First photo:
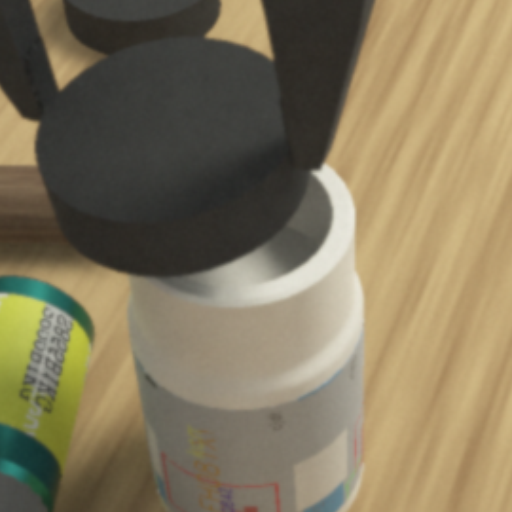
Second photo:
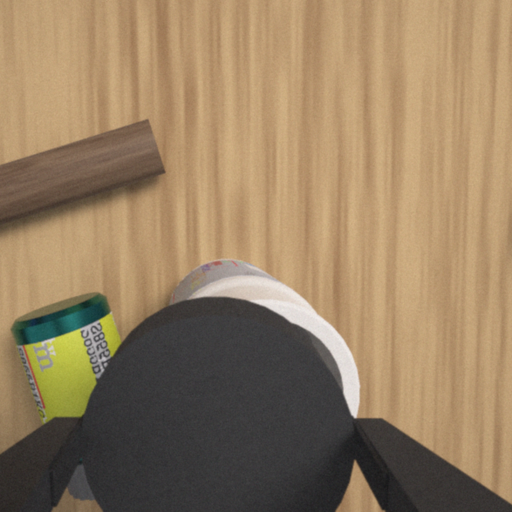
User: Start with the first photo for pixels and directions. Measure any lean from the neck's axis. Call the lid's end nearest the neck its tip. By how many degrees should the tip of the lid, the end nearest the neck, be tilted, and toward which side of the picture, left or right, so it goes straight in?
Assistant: 5° to the left
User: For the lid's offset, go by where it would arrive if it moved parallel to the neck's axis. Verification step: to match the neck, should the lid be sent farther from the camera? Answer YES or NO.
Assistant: NO
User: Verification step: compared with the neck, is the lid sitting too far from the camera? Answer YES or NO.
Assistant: YES
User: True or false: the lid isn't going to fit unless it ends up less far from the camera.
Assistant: True
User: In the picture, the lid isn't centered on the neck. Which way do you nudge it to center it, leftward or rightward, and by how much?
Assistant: Rightward, 9.0 mm
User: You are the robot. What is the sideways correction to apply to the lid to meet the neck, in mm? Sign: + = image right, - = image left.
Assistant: +9.0 mm
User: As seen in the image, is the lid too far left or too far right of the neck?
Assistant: Too far left
